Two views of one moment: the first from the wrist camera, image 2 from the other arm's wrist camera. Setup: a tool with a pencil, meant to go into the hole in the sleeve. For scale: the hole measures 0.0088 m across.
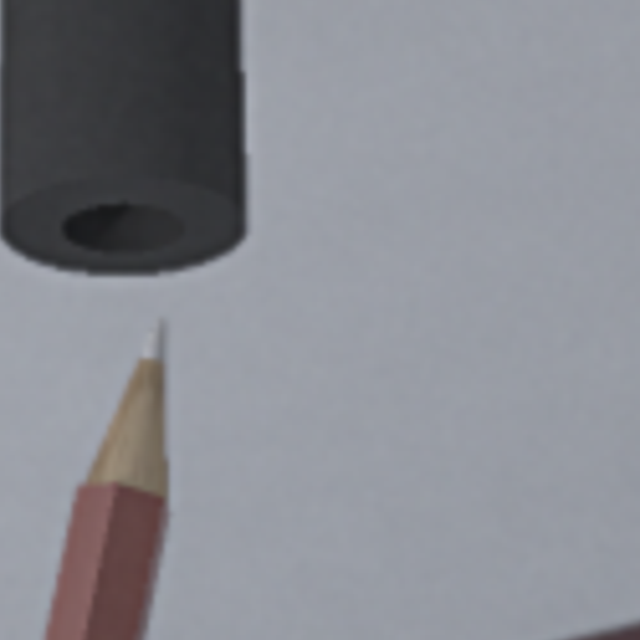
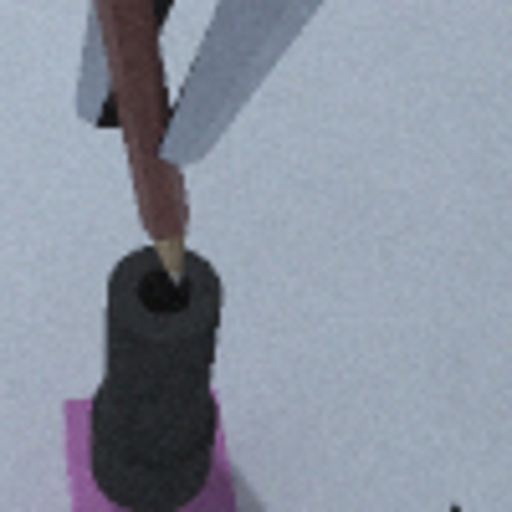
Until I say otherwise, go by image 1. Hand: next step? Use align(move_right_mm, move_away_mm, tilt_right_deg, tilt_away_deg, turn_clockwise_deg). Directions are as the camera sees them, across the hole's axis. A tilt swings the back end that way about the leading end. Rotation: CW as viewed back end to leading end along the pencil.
align(-2.6, -1.7, 11, 1, 0)
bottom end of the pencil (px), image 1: [161, 320]
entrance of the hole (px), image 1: [123, 229]
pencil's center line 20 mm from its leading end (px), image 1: [106, 583]
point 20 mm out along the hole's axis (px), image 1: [125, 494]
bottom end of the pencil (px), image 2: [177, 283]
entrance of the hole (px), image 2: [165, 291]
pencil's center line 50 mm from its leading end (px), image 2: [131, 40]
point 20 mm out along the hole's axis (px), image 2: [171, 216]
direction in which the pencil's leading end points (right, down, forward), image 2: [0.19, 0.47, 0.86]
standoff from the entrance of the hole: 6.4 mm
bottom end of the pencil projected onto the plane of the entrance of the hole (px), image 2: [175, 306]
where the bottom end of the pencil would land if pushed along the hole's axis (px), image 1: [160, 238]
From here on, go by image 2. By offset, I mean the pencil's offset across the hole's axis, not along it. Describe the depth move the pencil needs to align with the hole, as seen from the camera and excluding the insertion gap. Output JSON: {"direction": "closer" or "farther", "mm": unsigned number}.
{"direction": "farther", "mm": 2.6}
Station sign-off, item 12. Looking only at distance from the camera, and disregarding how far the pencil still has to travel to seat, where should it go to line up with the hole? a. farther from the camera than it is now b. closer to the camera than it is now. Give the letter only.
a
